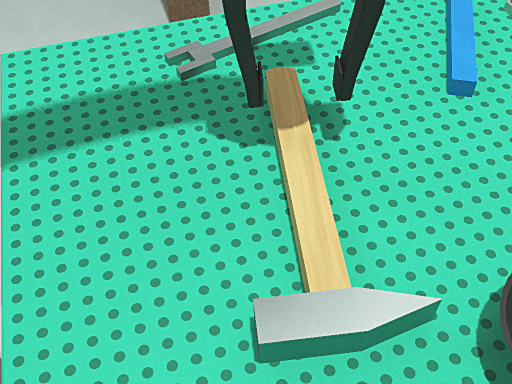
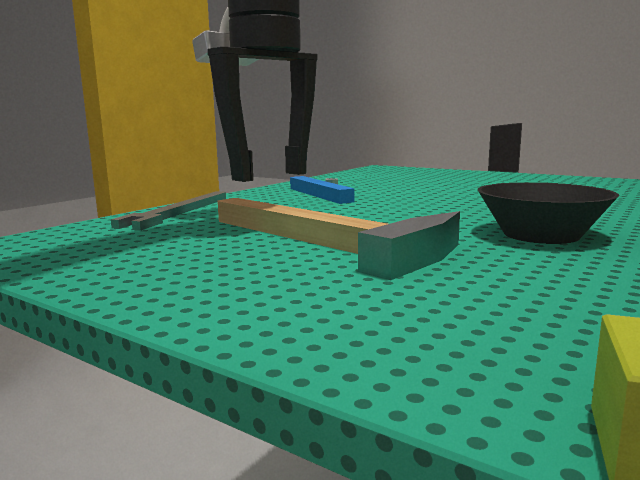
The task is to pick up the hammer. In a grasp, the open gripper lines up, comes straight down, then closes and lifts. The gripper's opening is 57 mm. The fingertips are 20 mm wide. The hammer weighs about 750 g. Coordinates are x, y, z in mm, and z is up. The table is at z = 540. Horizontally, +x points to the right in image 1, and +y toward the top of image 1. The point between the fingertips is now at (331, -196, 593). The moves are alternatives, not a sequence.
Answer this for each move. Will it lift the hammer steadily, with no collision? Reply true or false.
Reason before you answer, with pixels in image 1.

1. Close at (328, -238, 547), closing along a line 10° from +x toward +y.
Open fingertips: (261, 178) and (330, 168)
Their height above the table: 7 mm
Way in: clear.
The fingers overlap it by 15 mm from their tips.
Width at the pads: 27 mm
Once gripped, the pads press on it head-on.
Weight: about 750 g
Center of mass: (325, 301), 120 mm horizontally from the middle of where it's gripped
That's more twist than the pads can resist.
Answer: false

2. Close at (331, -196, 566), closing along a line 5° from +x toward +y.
Open fingertips: (262, 123) and (331, 117)
Their height above the table: 26 mm
Way in: clear.
Between the pads: nothing. They close 3 mm short of it.
Answer: false
